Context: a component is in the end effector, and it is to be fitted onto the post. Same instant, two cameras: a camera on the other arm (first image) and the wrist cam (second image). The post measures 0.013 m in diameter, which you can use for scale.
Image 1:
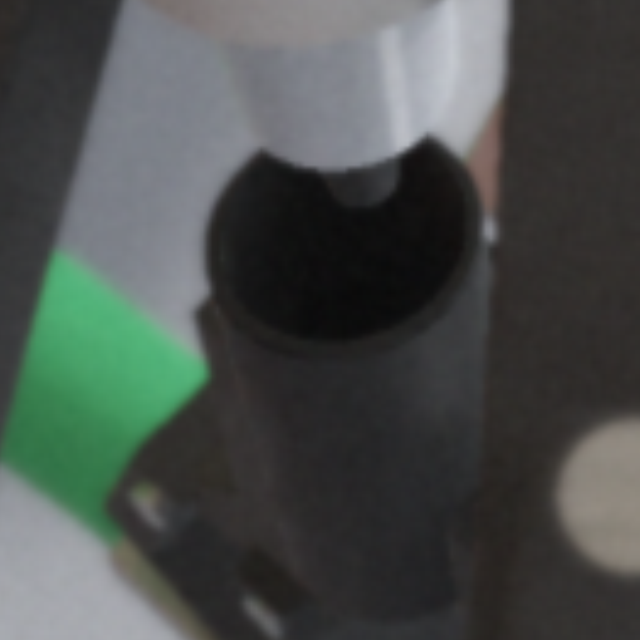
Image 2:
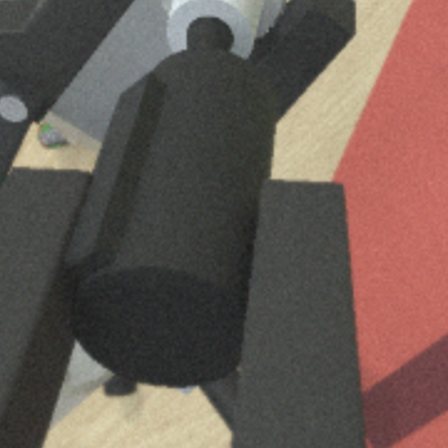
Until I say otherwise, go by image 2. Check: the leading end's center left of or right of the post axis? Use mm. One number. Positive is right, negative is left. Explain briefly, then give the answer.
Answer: Leading end at x=210, y=106, post at x=201, y=74
Gap along the axis ≈ 6.5 mm
Pushed straight on, it lands at x=216, y=77
Its miss has a component of 15.9 px right
Scale that way ≈ 7.93 px/mm
Offset = 15.9 / 7.93 = 2.0 mm
=> 2.0
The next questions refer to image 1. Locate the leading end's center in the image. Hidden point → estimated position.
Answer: x=344, y=228
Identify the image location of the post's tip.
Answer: x=362, y=177
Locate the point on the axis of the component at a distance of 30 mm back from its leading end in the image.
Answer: x=389, y=463
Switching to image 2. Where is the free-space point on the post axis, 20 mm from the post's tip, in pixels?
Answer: x=177, y=171
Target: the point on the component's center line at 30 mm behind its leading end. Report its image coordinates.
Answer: x=172, y=280
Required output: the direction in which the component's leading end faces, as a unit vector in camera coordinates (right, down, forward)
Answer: [0.04, -0.68, 0.73]
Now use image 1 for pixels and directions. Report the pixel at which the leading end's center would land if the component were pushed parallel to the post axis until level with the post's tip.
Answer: x=332, y=163
